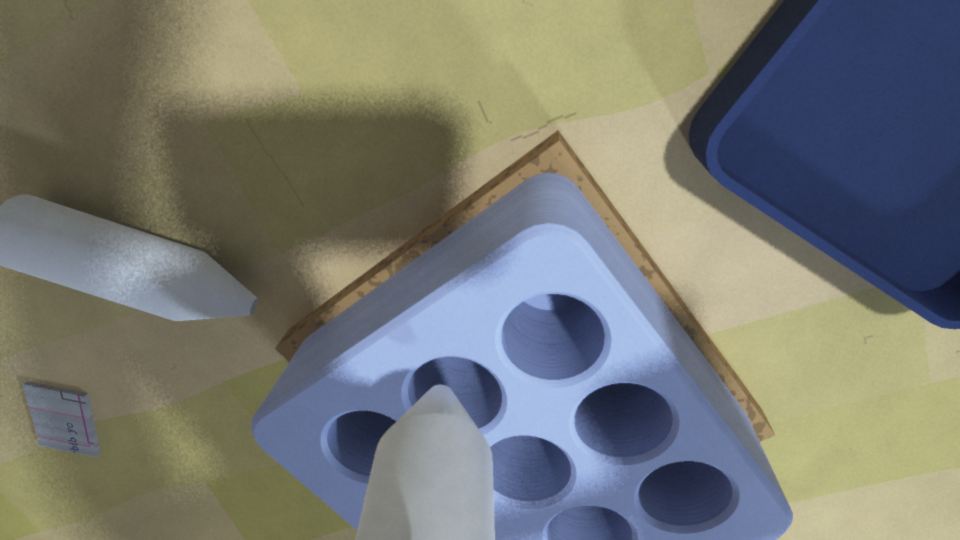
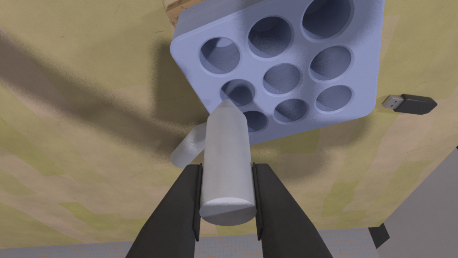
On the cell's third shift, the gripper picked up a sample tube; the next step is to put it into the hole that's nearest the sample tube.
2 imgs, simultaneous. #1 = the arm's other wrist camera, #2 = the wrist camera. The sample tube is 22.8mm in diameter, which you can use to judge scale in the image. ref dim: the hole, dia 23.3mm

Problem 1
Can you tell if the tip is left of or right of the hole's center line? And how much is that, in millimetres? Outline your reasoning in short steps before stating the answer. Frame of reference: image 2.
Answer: Tip at [226, 102], hole at [237, 95]
Gap along the axis ≈ 7.0 mm
Pushed straight in, it lands at [226, 95]
Its miss has a component of 10.9 px left
Scale that way ≈ 1.54 px/mm
Offset = 10.9 / 1.54 = 7.1 mm
=> 7.1 mm left
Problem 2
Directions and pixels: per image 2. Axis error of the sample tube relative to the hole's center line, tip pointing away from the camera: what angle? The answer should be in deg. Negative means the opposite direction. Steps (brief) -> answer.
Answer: Tip at [226, 102]
50 mm back along its center line: [227, 164]
If it were straight, that would be at [227, 170]
The difference has a component of 5.8 px towards the camera
At about 1.13 px/mm, that's 5.8 / 1.13 = 5.1 mm
Its back end leans asin(5.1 / 50) = 6° that way, so its tip points away from the camera
=> +6
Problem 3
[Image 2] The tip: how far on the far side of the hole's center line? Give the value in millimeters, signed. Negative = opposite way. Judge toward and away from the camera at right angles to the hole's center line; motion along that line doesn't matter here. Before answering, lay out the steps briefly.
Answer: Image 2: tip at [226, 102], hole at [237, 95]
Image 1: tip at [440, 394], hole at [453, 399]
Let g be the gap along the axis, d the offset away from image 2's camera, and s the offset to the right in image 2
s ≈ -7.1 mm
In image 2 it looks 4.0 mm out along the axis: 0.65 g + 0.76 d + 0.03 s = 4.0
In image 1 it looks -3.1 mm across the axis (right is positive): -0.87 d + 0.49 s = -3.1
Solving: g = 7.0 mm, d = -0.4 mm
=> -0.4
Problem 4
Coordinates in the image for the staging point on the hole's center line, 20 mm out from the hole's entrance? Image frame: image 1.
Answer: [440, 461]
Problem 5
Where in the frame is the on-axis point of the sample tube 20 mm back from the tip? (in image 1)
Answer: [434, 459]
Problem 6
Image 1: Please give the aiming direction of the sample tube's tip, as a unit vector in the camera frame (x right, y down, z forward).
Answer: [0.00, -0.43, 0.90]
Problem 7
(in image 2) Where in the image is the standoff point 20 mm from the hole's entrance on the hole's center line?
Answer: [238, 117]
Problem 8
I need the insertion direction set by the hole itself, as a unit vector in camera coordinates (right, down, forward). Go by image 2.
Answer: [-0.01, -0.75, 0.67]
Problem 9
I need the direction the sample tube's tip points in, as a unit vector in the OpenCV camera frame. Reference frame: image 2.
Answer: [-0.01, -0.67, 0.74]
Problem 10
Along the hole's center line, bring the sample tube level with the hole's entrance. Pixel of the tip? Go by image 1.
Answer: [445, 375]
